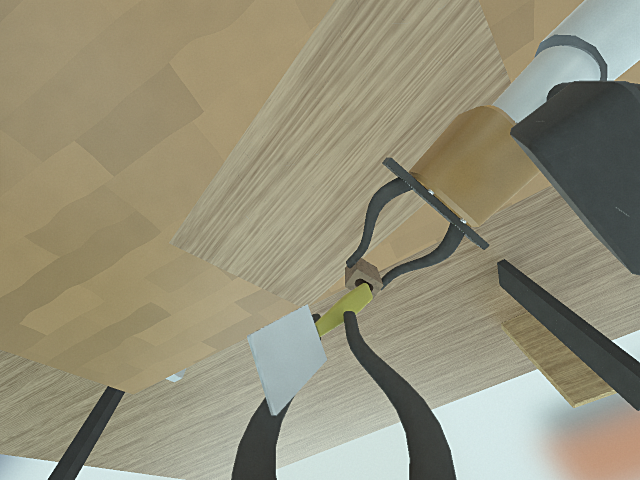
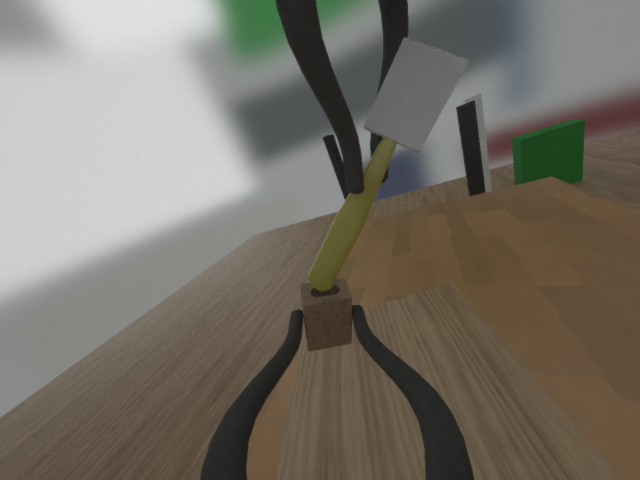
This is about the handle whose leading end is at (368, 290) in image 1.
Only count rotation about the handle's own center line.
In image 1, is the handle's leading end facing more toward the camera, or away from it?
away
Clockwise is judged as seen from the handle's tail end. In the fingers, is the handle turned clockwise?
no
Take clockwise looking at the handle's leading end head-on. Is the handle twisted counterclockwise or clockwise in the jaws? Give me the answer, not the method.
clockwise
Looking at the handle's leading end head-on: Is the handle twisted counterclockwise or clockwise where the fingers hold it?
clockwise
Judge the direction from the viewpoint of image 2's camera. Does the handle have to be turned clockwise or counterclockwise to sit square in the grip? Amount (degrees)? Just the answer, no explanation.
19° clockwise
